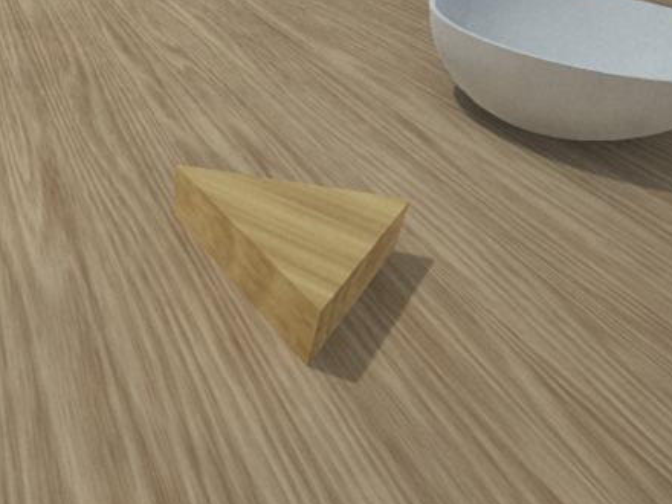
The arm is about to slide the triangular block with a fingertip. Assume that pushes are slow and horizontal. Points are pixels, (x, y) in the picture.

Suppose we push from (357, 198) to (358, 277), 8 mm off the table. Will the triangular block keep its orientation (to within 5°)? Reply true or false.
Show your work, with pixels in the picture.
In the picture, it goes mostly down.
The center of mass is at (293, 243). Projected to the push's height, it's at (291, 252).
The push's line passes right of the center of mass.
Pushing down, right of the center of mass, turns it clockwise.
Answer: false
